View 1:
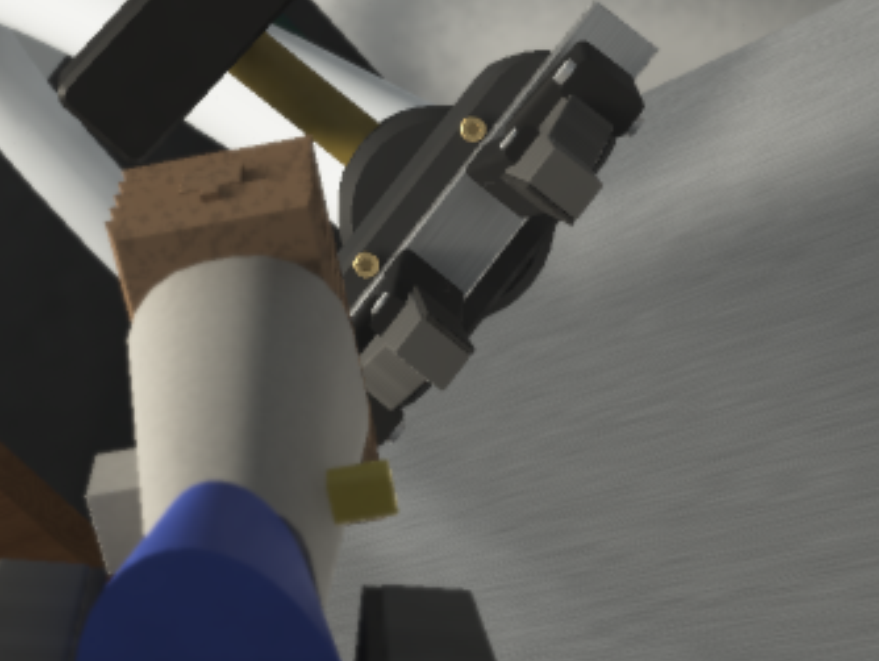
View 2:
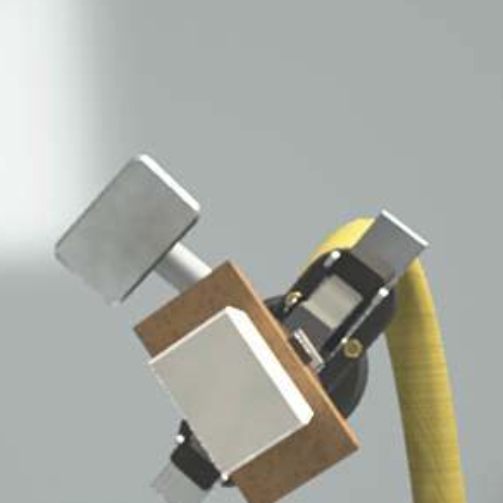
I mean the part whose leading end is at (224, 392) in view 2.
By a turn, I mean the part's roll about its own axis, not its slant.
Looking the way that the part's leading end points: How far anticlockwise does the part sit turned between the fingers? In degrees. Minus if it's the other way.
16

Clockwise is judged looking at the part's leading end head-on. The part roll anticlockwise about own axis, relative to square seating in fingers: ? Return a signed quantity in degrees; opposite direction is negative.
-16
